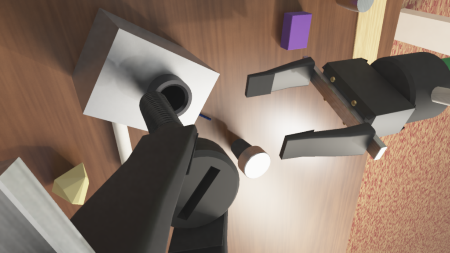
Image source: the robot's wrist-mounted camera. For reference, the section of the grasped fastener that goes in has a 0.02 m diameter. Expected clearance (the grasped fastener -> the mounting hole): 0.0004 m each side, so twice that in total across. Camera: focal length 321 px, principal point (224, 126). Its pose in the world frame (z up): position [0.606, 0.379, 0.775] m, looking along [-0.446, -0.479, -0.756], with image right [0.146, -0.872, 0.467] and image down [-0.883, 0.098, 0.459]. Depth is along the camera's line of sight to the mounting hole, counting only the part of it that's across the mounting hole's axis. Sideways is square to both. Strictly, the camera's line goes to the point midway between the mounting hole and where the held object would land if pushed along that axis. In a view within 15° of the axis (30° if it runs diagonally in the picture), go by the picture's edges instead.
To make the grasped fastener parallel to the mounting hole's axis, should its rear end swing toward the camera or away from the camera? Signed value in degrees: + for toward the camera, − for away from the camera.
-9
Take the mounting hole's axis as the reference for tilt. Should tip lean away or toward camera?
toward
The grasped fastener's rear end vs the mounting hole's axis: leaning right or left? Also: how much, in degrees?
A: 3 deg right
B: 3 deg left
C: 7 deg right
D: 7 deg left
B
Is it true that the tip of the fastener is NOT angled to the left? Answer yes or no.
yes
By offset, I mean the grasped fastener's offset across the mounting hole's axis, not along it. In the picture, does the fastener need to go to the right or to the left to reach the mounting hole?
It needs to go to the right.
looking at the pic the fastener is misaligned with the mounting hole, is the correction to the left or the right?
to the right
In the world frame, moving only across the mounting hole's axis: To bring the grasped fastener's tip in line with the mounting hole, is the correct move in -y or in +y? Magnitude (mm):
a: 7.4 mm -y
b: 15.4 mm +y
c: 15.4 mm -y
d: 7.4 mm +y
c
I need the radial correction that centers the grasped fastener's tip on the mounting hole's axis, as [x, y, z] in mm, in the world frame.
[0.6, -15.4, 0.0]
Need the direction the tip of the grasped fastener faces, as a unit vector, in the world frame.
[-0.09, -0.13, -0.99]
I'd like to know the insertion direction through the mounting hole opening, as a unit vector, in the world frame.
[0.00, 0.00, -1.00]
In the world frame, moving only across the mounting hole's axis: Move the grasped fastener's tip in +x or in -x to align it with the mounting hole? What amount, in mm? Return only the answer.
0.6 mm +x
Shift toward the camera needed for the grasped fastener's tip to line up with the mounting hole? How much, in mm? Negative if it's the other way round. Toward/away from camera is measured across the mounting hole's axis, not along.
-9.0
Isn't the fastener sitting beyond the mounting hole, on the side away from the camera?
No
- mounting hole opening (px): (172, 100)
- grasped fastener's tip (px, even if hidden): (153, 103)
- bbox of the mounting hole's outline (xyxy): [158, 86, 186, 113]
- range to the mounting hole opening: 23.7 cm
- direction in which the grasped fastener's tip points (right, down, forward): [-0.36, -0.39, 0.85]
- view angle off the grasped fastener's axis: 21 deg
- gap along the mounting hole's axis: 3.2 mm
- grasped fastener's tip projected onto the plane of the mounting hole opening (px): (151, 102)
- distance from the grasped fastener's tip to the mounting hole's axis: 15.4 mm
